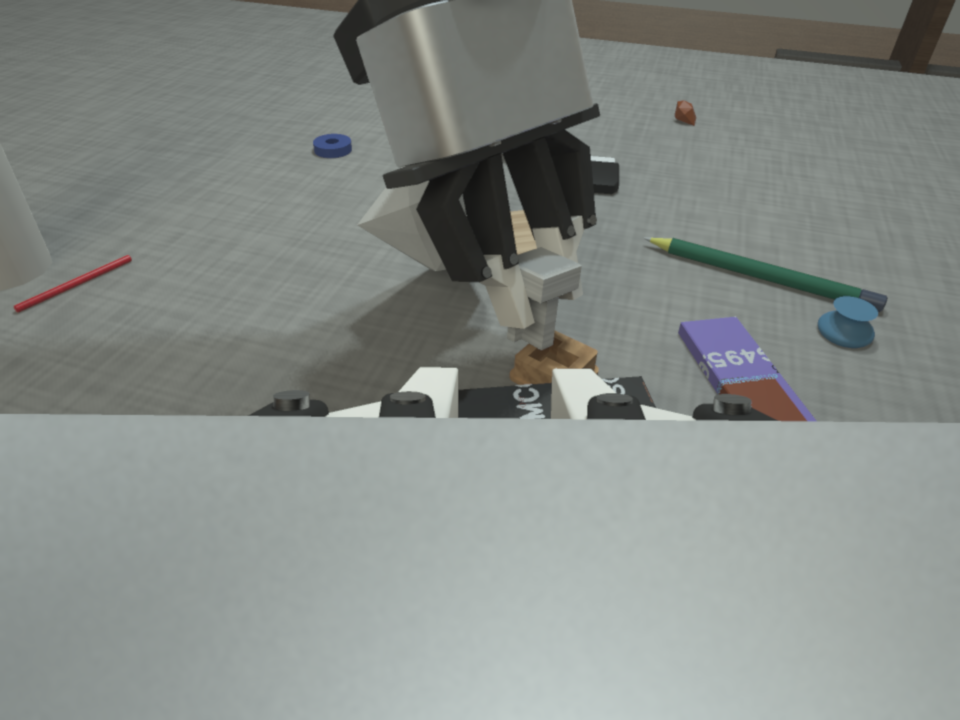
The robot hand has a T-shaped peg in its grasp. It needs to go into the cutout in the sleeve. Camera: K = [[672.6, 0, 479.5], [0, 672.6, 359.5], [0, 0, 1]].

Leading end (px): (533, 340)
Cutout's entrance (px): (556, 353)
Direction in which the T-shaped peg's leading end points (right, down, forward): [-0.06, 0.85, 0.53]
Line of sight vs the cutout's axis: 50°
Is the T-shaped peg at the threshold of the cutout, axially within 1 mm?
No
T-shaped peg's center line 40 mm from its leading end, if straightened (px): (539, 268)
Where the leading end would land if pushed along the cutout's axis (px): (531, 362)
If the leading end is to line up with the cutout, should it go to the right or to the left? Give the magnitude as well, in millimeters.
Right, 11.7 mm
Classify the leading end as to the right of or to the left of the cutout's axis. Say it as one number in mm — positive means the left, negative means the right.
11.7
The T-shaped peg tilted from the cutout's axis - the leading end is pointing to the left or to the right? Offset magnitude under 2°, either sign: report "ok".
ok
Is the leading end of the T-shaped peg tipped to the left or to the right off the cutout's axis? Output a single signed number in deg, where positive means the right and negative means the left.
-1
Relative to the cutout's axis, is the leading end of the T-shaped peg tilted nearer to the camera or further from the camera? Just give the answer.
Nearer
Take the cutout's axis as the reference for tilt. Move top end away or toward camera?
toward
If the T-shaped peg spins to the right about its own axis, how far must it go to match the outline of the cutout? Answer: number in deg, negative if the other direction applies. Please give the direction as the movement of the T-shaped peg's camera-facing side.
10
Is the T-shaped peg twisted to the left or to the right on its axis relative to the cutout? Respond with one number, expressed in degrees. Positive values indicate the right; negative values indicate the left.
-10
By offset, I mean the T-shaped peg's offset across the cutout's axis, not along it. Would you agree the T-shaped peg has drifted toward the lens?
Yes
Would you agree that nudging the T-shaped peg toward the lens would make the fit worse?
Yes
